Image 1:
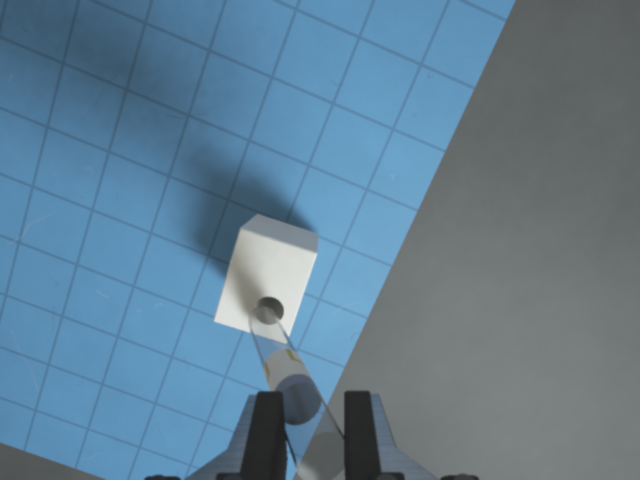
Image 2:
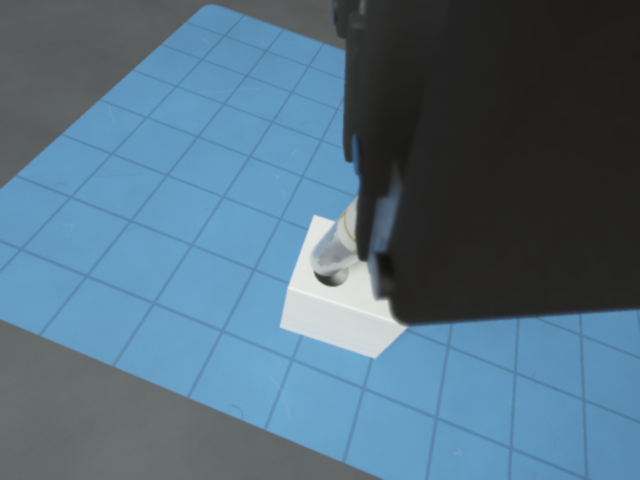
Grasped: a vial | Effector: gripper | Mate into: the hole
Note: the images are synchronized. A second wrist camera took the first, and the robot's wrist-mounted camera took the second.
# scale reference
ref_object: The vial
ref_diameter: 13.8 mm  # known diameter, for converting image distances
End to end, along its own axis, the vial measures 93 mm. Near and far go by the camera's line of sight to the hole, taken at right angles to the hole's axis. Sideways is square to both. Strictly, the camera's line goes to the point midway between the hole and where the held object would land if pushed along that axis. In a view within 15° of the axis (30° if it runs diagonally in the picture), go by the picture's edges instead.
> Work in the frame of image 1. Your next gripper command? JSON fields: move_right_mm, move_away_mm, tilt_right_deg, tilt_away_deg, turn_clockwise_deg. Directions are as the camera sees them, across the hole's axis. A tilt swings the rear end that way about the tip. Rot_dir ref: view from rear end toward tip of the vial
{"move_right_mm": 1.4, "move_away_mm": -3.4, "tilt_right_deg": -16, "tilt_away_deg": 9, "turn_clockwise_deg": 0}
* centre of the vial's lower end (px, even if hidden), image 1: [262, 320]
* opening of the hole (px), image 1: [269, 310]
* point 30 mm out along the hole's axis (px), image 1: [258, 339]
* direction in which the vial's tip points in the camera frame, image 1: [-0.30, -0.17, 0.94]
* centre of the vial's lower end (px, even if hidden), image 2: [326, 259]
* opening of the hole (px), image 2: [331, 270]
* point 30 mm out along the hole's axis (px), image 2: [347, 229]
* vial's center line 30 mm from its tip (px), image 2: [346, 242]
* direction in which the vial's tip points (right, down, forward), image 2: [-0.20, 0.22, 0.95]
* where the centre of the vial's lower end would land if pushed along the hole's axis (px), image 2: [324, 264]
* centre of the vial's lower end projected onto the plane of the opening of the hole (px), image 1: [263, 316]
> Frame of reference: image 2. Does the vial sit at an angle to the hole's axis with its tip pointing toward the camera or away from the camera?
away
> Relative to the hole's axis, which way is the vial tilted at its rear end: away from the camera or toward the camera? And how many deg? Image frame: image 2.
toward, 17°
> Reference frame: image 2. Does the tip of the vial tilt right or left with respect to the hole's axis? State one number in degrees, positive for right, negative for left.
-8
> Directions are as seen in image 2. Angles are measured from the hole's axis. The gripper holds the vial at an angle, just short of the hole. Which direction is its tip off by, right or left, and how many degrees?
Left, 8 degrees
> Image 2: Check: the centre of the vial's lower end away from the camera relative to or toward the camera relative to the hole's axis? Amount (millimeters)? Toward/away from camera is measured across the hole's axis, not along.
away, 1.4 mm
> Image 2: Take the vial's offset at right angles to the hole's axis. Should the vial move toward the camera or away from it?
toward
